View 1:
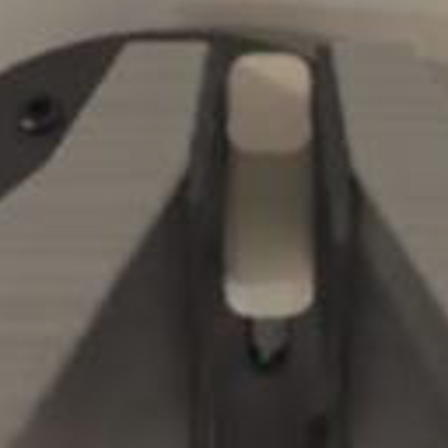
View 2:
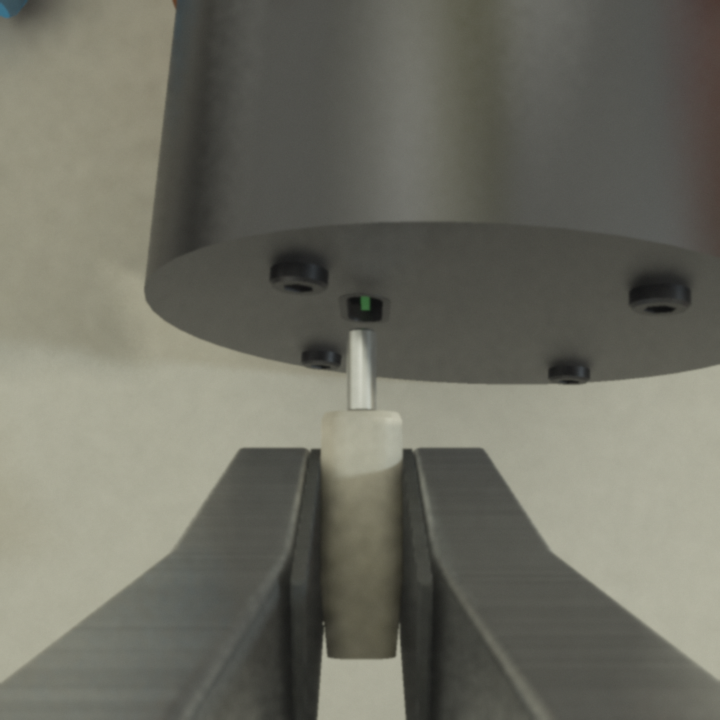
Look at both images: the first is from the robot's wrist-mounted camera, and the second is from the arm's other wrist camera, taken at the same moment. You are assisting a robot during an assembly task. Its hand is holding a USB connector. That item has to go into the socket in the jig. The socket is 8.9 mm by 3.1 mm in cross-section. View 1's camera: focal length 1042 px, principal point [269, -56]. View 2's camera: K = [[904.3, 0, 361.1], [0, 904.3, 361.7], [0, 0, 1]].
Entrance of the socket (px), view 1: [266, 320]
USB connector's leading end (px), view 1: [269, 305]
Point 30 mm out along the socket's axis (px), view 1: [293, 87]
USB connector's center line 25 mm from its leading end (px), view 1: [269, 111]
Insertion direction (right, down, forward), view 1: [-0.06, 0.75, 0.66]
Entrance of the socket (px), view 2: [364, 309]
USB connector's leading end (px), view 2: [361, 338]
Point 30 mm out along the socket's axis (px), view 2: [341, 668]
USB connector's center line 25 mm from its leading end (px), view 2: [361, 638]
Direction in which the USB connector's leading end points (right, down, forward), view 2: [0.00, -0.98, 0.19]
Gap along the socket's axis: 2.6 mm
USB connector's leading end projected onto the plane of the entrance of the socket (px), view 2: [363, 308]
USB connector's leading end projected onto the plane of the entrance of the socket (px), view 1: [267, 321]

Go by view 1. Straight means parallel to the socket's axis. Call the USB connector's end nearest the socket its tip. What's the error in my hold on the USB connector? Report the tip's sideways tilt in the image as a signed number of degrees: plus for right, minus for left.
4°

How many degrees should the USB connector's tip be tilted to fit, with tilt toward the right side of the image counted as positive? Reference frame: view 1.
-4°
